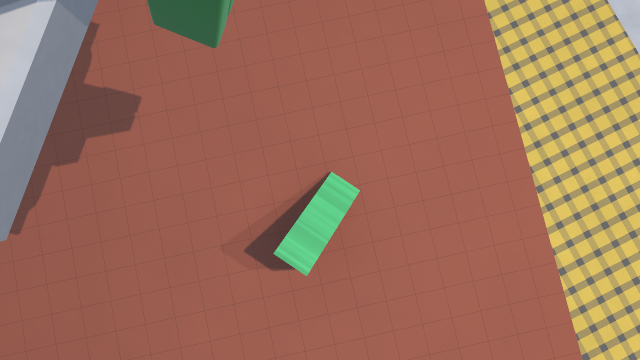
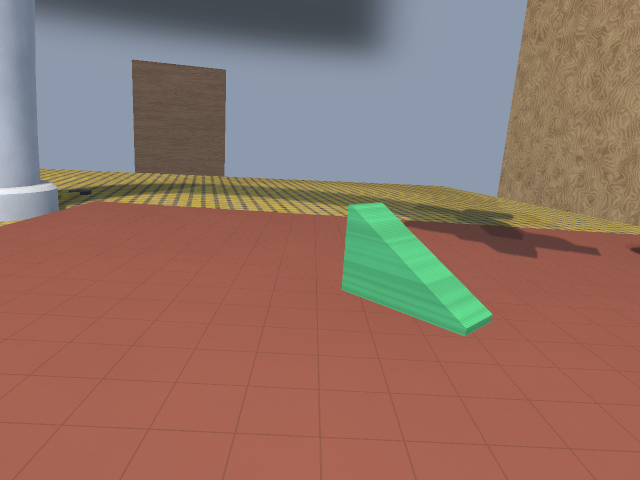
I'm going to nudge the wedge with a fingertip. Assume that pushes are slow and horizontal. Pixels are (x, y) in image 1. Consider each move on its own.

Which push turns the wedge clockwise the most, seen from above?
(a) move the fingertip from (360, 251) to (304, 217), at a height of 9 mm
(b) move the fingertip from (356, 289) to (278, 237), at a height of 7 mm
(b)

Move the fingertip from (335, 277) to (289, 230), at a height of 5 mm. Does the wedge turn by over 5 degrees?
Yes.

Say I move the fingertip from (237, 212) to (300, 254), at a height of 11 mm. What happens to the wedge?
It slides, and turns counterclockwise by about 50° (seen from above).

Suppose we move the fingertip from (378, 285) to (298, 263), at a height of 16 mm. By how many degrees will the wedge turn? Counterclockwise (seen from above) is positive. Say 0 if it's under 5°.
-32

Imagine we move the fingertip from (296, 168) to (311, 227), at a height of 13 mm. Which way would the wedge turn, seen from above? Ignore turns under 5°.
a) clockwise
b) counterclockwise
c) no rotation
a
